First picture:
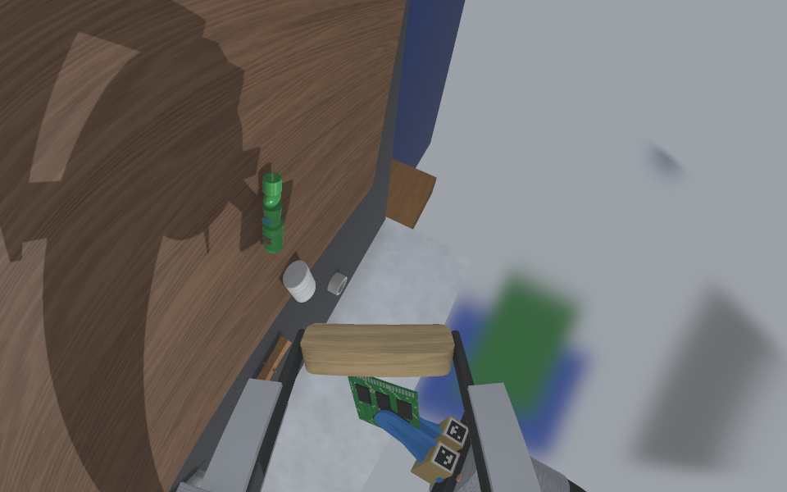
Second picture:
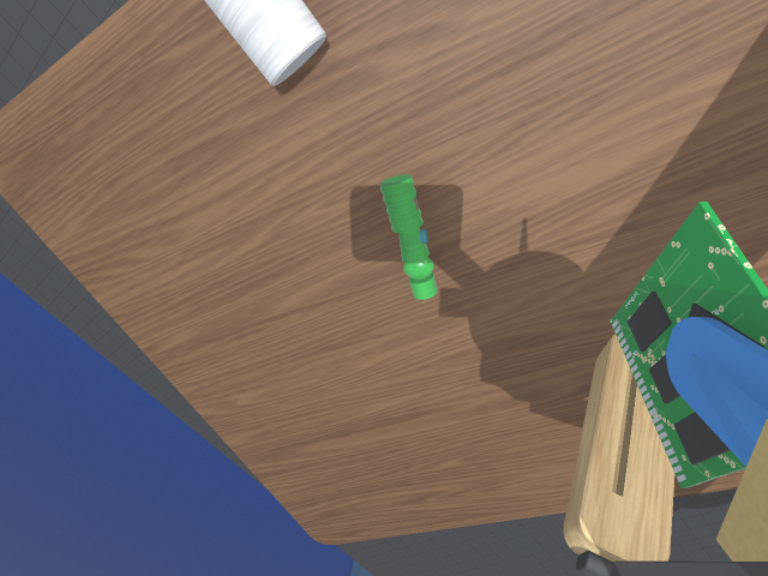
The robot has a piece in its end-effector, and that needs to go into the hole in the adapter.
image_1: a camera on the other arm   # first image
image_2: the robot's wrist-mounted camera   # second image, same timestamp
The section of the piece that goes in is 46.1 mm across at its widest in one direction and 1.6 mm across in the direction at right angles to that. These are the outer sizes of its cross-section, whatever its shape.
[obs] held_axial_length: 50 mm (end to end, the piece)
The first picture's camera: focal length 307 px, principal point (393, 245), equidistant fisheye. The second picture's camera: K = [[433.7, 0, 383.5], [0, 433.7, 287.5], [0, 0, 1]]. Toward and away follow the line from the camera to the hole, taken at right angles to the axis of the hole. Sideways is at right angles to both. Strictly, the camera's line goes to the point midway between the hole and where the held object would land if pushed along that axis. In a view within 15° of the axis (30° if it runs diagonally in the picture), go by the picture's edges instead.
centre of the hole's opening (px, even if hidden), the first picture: (373, 358)
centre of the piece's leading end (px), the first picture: (379, 380)
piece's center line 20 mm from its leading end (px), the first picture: (383, 402)
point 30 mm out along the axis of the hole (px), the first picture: (375, 396)
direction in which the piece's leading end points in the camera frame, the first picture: [-0.09, -0.93, -0.35]
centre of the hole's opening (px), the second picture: (627, 418)
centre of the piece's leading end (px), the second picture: (644, 395)
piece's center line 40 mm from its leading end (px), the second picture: (734, 323)
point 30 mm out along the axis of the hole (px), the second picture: (675, 371)
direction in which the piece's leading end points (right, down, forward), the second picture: [0.07, 0.55, 0.83]
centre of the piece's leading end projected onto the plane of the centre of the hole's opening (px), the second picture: (617, 422)
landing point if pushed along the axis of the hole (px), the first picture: (378, 355)
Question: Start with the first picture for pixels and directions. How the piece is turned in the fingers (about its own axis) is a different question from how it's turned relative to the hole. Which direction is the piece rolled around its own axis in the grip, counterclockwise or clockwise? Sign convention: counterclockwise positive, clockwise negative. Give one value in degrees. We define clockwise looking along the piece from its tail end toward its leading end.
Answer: 5
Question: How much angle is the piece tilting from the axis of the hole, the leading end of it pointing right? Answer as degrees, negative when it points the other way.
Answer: -5
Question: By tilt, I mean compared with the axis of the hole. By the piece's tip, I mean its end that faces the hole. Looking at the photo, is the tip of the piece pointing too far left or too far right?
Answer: It's pointing too far left.
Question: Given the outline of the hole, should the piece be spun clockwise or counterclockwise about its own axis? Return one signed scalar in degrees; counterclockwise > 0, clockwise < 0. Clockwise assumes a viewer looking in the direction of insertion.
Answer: -30
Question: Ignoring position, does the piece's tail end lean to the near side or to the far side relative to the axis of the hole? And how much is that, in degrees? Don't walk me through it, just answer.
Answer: near side, 1 degree
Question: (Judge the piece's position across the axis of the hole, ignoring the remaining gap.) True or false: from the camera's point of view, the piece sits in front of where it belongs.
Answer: False
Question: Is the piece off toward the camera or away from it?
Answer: away
